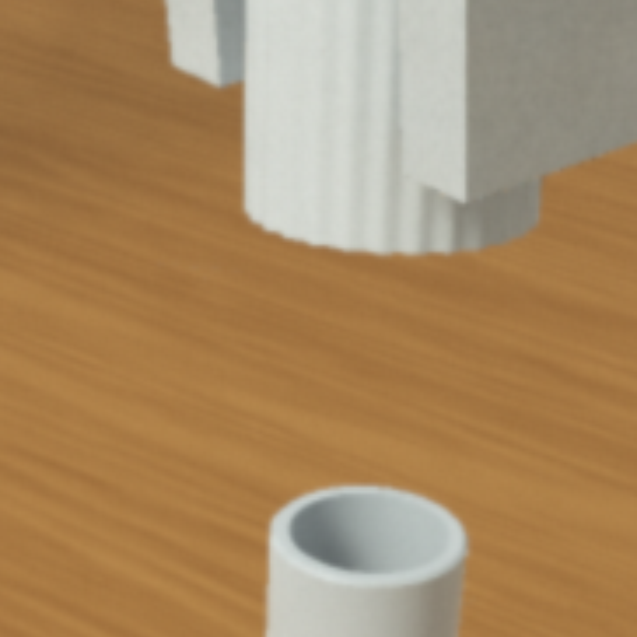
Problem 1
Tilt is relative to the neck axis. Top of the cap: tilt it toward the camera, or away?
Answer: Toward
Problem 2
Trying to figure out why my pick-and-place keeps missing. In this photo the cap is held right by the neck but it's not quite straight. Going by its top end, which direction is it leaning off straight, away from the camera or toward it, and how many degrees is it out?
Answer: Away from the camera, 4°
